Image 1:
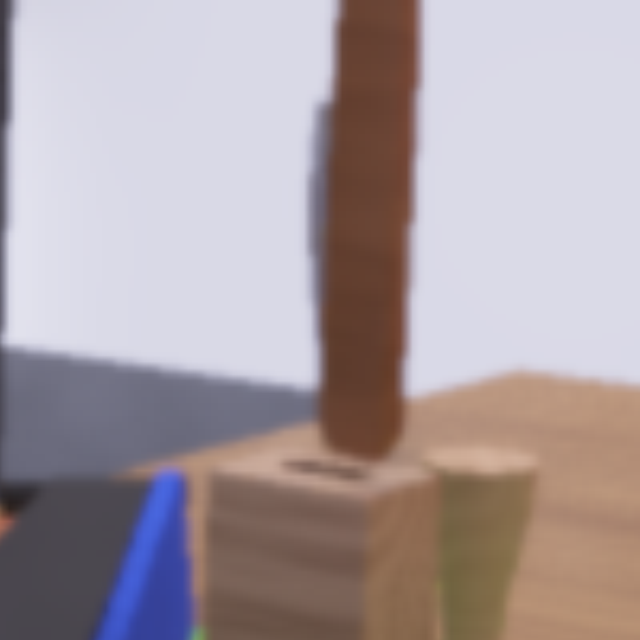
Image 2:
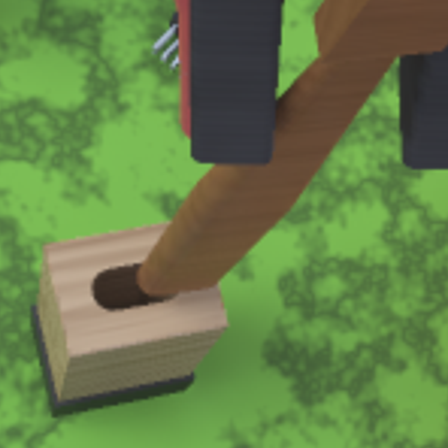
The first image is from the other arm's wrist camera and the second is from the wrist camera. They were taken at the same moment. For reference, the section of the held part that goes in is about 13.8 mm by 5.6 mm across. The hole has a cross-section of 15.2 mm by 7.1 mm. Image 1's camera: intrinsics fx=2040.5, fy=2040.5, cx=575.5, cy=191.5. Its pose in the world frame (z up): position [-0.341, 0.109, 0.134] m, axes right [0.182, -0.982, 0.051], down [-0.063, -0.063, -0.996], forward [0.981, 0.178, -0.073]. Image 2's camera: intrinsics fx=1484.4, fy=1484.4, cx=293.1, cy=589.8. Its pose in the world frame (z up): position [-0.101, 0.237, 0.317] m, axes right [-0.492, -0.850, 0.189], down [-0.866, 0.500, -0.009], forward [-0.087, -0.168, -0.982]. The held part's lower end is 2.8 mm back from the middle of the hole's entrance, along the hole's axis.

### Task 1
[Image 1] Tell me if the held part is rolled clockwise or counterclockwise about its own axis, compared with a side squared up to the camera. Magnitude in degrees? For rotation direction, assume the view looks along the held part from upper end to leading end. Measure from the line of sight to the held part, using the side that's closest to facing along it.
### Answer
Hard to tell from this view: somewhere between 56.0° clockwise and 26.0° clockwise. A closer look or another angle would help.

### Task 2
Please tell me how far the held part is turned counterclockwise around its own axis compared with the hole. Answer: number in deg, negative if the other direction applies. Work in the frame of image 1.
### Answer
-2.7

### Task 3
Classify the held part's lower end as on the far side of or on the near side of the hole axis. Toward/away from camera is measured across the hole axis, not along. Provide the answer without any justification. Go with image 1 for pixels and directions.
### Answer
near side

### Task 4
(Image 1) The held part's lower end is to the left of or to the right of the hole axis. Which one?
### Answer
right

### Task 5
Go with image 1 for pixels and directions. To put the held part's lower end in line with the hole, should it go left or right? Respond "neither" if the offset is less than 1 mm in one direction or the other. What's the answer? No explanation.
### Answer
left

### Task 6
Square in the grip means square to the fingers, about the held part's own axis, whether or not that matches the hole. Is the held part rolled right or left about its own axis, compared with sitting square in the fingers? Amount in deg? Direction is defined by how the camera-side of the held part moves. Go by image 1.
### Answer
10.4° right

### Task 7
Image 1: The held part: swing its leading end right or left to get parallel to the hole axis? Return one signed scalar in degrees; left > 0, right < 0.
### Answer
-0.1

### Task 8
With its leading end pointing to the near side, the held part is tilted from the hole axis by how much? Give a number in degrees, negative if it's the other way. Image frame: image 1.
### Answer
-2.9

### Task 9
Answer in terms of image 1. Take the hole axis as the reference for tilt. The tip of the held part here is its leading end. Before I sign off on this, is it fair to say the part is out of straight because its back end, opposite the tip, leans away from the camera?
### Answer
No
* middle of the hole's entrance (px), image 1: x=325, y=469
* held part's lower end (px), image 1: x=358, y=457
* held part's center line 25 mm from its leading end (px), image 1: x=366, y=281
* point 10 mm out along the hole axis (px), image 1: x=328, y=400
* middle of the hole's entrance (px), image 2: x=137, y=285
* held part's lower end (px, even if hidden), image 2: x=175, y=279
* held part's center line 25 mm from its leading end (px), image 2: x=200, y=249
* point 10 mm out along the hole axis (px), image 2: x=142, y=271
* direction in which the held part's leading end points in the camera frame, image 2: [-0.22, -0.02, 0.97]
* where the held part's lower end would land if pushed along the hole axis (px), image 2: x=173, y=283
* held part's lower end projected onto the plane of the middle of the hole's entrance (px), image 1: x=358, y=476

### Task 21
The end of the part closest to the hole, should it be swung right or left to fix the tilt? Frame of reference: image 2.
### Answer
It should be swung right.

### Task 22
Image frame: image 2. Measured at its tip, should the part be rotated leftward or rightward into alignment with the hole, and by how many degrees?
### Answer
Rightward, 2.1°
